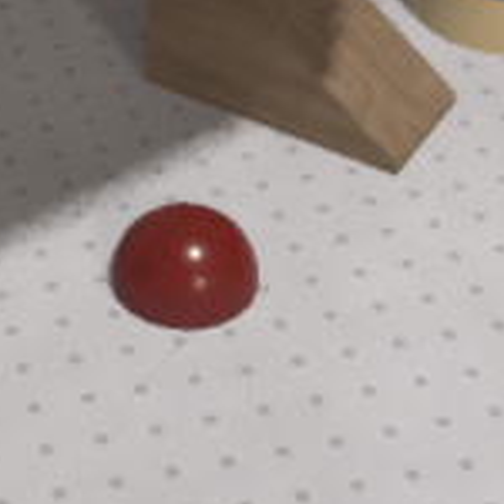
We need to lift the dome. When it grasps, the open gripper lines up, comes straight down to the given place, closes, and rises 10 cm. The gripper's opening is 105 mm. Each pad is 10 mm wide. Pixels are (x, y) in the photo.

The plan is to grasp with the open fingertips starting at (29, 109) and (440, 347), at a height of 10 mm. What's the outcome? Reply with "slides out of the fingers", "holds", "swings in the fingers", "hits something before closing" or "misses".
slides out of the fingers
